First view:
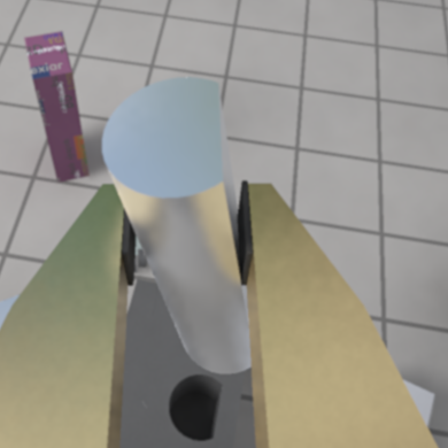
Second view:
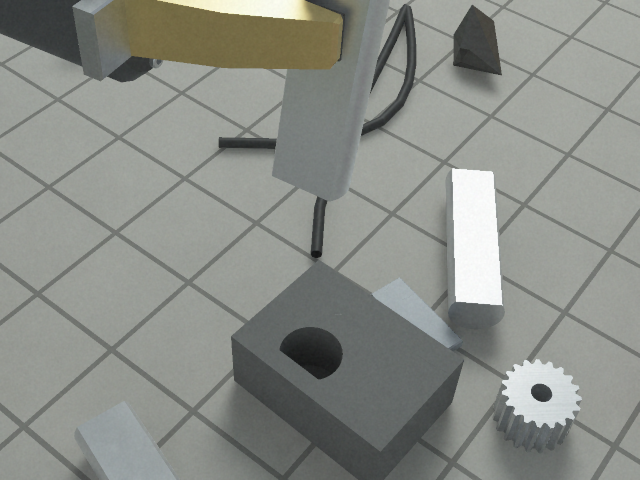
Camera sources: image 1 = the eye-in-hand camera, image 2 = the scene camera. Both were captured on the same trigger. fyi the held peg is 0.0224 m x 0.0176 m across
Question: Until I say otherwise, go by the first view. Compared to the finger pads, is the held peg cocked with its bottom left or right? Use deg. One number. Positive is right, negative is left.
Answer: 8.3
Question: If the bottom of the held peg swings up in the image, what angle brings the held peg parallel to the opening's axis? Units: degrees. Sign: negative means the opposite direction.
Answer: 1.8
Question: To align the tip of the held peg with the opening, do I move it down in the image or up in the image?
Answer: up
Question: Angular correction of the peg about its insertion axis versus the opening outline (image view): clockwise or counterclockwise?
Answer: clockwise
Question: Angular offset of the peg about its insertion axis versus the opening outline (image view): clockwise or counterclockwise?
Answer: counterclockwise
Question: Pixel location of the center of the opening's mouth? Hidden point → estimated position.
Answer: x=200, y=406
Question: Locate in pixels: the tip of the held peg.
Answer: x=226, y=327
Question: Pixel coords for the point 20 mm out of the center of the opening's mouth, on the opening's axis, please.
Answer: x=203, y=392
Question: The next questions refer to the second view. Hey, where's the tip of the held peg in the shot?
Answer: x=311, y=177
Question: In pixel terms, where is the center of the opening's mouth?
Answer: x=310, y=353
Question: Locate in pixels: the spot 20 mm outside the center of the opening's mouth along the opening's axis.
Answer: x=312, y=320
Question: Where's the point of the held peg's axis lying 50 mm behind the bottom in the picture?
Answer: x=340, y=16
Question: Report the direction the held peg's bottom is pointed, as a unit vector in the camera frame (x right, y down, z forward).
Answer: [-0.15, 0.75, 0.64]
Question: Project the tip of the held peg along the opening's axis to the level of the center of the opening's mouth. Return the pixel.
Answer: x=304, y=353
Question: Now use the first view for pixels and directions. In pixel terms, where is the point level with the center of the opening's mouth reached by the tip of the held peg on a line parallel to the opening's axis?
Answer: x=203, y=412
